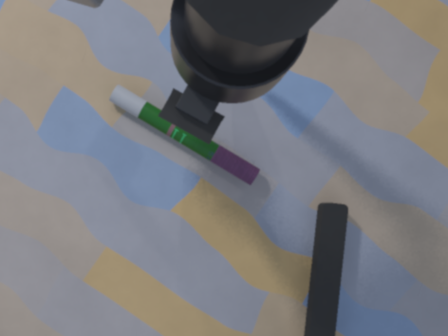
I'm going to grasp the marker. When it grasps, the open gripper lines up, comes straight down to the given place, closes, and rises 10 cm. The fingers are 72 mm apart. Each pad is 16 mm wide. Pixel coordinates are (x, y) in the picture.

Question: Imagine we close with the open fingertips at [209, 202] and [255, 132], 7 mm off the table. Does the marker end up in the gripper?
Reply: Yes
